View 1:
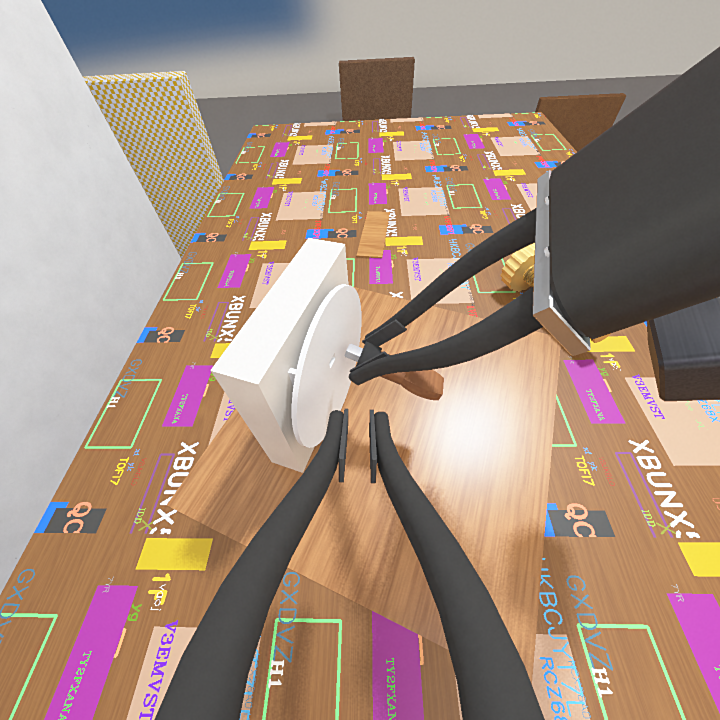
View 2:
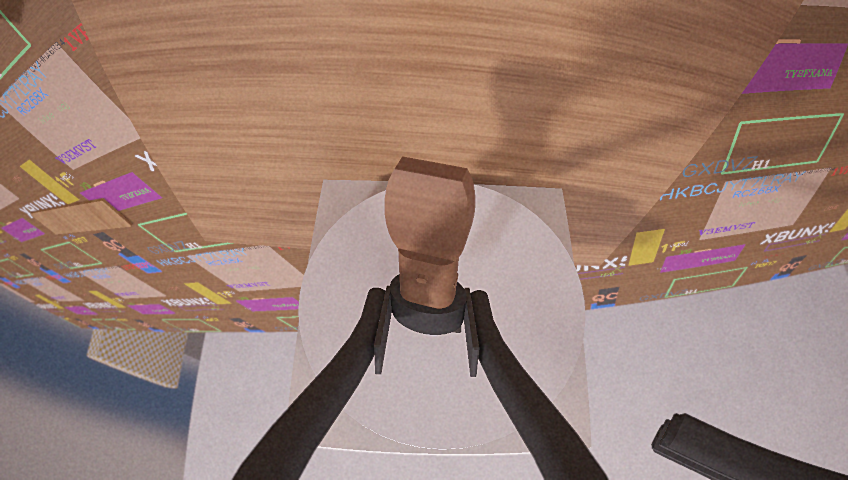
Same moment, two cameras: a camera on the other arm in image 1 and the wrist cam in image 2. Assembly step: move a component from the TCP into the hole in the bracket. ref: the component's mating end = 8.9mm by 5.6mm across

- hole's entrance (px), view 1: (332, 360)
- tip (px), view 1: (346, 349)
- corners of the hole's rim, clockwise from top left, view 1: (334, 352), (335, 357), (330, 368), (329, 362)
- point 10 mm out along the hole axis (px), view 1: (346, 364)
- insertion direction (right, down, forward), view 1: [-0.94, -0.24, 0.23]
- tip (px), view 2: (427, 328)
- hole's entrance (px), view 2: (449, 324)
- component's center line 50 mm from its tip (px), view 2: (429, 220)
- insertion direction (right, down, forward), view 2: [-0.02, 0.52, 0.86]
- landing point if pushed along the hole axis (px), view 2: (426, 334)
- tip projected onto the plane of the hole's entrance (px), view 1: (336, 347)

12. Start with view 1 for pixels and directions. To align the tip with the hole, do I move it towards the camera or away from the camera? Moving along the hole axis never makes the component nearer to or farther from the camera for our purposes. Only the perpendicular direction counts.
towards

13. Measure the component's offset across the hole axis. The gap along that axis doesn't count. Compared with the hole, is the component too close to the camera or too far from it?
Too far

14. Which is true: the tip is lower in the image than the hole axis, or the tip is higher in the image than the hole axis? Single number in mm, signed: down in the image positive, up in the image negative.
-9

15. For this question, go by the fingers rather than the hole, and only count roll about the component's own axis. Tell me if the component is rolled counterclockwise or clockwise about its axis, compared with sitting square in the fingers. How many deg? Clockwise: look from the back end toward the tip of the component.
clockwise, 15.6°

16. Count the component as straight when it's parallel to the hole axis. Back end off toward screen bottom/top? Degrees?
Toward screen bottom, 8.5°

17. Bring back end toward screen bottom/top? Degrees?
Toward screen top, 8.5°

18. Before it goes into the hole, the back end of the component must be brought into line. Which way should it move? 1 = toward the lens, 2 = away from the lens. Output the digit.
1

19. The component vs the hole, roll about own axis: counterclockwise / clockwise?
clockwise

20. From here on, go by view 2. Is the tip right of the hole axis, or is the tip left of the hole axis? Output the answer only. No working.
left
